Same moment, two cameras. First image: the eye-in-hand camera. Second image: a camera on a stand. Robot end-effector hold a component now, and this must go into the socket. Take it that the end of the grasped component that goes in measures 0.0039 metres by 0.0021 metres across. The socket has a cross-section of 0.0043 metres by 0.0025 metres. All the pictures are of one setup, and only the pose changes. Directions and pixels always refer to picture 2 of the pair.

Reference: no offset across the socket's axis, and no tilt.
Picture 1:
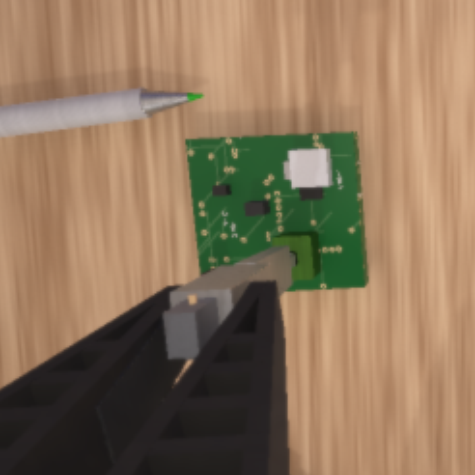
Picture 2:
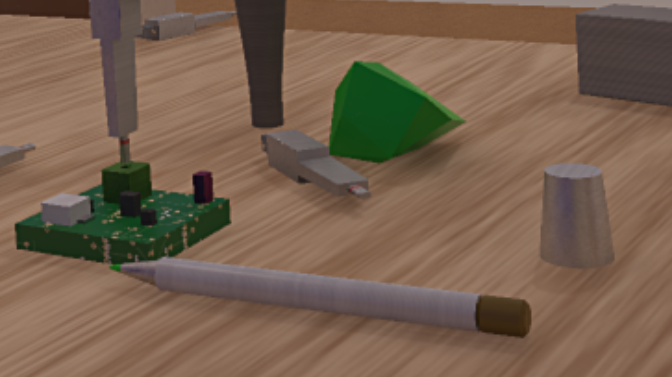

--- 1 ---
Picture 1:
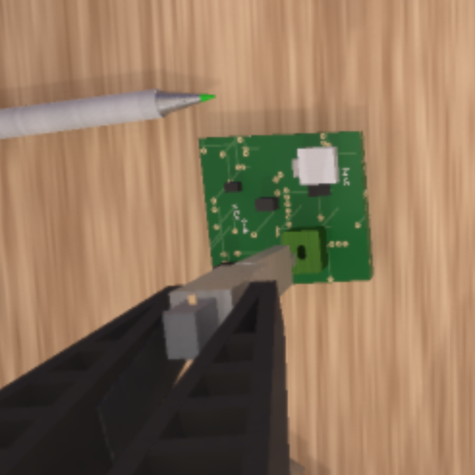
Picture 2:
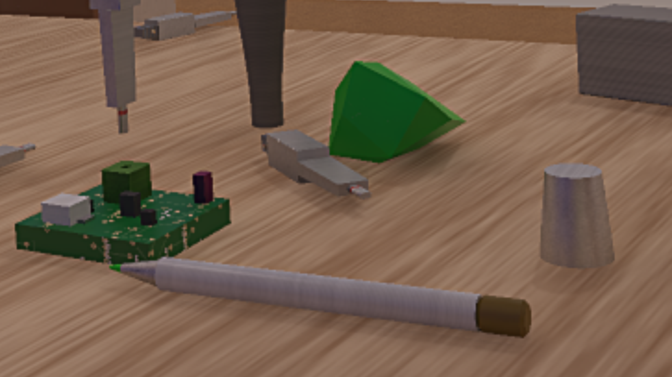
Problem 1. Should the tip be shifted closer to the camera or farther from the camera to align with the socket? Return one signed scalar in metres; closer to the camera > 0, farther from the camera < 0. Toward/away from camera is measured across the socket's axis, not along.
0.000
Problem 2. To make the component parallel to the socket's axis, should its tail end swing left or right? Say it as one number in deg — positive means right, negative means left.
0
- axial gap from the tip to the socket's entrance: 0.011 m

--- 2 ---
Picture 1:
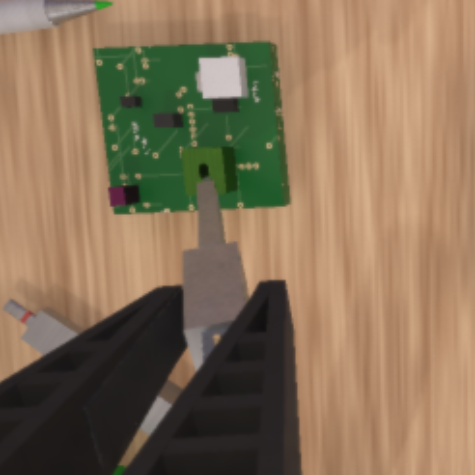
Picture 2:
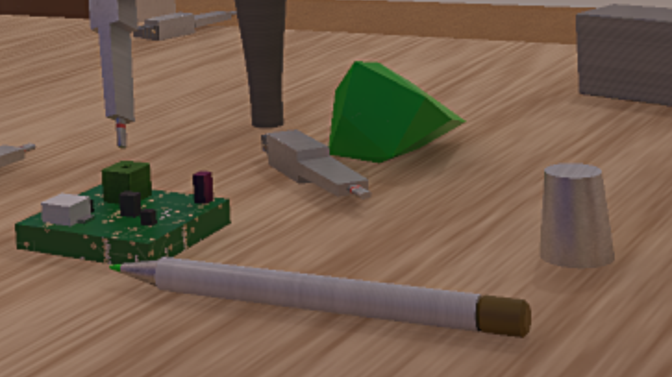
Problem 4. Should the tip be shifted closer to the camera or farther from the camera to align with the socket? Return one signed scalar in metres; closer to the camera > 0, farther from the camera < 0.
0.004
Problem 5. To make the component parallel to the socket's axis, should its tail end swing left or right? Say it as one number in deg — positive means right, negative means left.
0
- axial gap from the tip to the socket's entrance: 0.005 m

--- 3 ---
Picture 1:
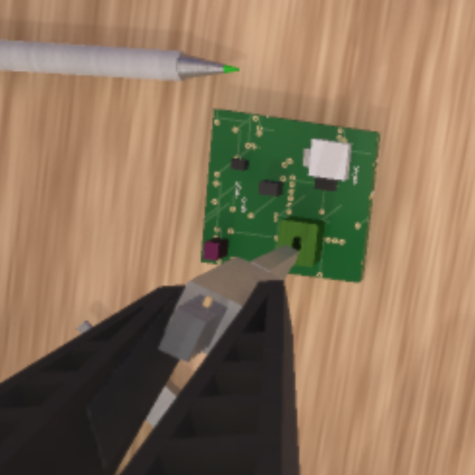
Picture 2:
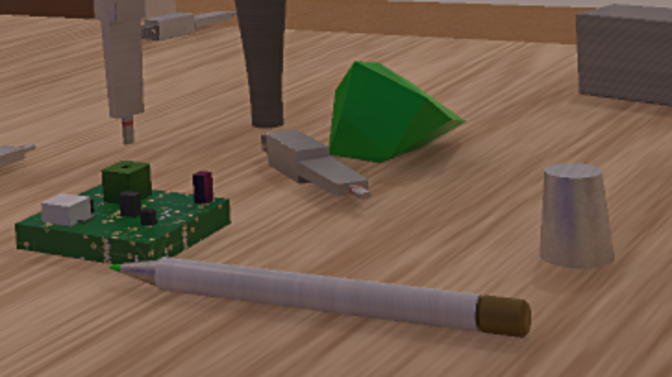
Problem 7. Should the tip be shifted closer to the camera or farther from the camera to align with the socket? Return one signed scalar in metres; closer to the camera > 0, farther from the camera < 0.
0.003
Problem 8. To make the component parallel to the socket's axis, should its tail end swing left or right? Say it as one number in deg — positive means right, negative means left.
0
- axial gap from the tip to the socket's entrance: 0.006 m
